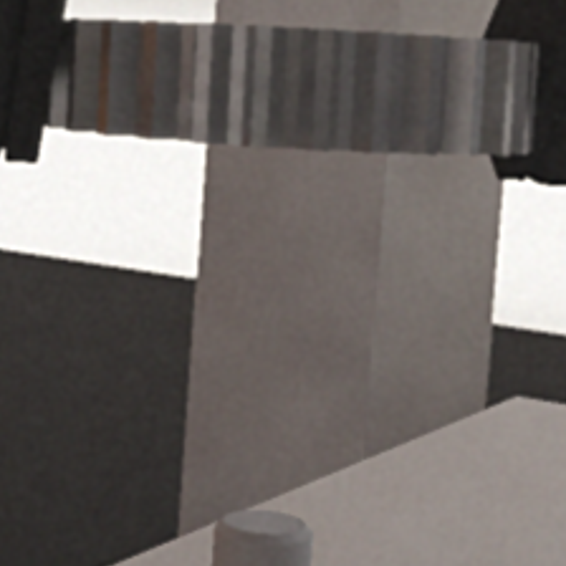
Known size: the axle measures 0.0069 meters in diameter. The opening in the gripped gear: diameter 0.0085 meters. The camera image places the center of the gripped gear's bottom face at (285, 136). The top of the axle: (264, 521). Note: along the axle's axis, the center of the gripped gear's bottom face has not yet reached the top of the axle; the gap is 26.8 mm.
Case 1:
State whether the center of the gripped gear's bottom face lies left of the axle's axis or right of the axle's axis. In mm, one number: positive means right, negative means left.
-0.5
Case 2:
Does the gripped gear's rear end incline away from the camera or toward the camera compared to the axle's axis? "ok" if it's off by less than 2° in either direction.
ok
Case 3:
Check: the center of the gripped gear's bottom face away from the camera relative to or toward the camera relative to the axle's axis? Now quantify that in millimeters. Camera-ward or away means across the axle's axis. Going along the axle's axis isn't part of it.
Away, 1.9 mm
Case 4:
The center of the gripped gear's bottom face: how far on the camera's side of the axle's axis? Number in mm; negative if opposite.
-1.9
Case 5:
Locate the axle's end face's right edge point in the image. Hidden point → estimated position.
(305, 524)
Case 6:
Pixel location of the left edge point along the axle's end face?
(223, 518)
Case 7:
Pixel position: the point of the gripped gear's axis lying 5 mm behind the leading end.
(289, 64)
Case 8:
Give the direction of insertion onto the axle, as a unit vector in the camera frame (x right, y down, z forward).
[-0.07, 0.99, 0.09]
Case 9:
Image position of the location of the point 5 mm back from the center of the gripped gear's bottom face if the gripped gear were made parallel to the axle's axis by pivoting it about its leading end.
(290, 64)
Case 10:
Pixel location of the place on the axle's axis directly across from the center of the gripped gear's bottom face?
(292, 138)
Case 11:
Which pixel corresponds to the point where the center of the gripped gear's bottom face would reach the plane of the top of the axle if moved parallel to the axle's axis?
(257, 513)
